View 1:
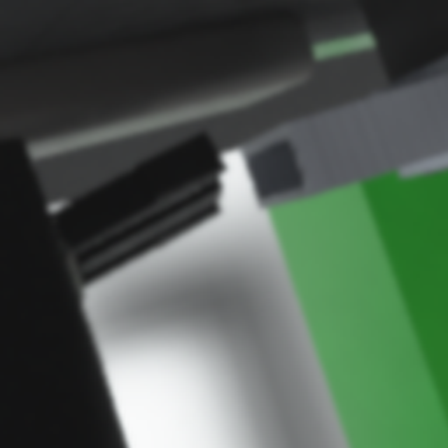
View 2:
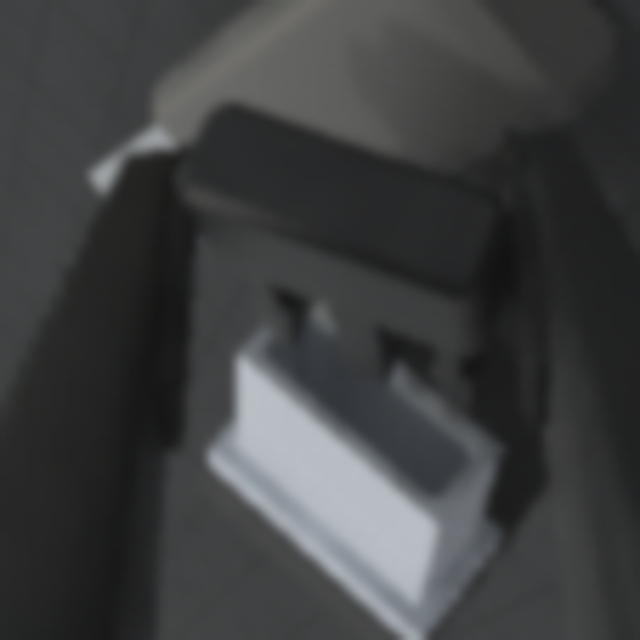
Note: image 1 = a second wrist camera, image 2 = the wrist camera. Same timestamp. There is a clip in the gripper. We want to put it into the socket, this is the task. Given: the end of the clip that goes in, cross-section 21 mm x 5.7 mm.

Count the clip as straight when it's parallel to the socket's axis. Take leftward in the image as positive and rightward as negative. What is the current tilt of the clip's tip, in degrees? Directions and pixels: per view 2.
-8°
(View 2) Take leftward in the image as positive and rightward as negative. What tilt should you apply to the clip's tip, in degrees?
8°
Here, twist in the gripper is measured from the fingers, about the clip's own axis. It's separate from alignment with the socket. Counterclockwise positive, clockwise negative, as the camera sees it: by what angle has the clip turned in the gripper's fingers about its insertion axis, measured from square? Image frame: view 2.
-25°
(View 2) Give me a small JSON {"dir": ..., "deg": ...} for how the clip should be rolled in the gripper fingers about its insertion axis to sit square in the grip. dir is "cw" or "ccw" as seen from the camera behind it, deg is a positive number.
{"dir": "ccw", "deg": 25}
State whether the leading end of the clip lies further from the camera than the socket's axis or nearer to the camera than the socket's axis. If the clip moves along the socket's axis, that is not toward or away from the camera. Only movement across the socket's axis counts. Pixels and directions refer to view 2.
further
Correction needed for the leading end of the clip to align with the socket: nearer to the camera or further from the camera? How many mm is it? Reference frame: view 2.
nearer, 1.8 mm
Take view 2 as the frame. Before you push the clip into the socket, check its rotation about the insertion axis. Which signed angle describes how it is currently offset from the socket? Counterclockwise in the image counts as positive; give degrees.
+17°
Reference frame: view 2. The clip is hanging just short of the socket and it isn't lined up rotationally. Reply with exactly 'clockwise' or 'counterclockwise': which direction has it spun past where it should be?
counterclockwise
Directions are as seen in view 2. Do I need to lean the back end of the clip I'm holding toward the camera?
No.
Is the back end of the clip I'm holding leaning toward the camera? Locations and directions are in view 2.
Yes.
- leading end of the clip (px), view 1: (214, 173)
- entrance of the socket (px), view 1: (272, 170)
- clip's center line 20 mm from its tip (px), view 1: (79, 246)
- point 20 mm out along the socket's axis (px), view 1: (129, 215)
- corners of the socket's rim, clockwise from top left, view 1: (243, 155), (288, 135), (306, 186), (258, 200)
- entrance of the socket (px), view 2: (367, 400)
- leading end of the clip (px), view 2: (380, 348)
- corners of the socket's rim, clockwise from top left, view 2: (303, 303), (480, 449), (436, 504), (257, 352)
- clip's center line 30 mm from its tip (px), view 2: (347, 223)
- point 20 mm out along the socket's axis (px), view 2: (382, 304)
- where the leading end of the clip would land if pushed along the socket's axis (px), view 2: (375, 382)
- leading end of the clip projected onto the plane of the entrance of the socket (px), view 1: (266, 157)
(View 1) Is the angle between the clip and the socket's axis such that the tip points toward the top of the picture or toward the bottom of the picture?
up
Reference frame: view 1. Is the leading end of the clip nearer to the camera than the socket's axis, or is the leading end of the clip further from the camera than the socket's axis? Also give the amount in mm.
further, 0.6 mm
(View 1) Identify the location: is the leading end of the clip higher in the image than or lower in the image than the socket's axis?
higher
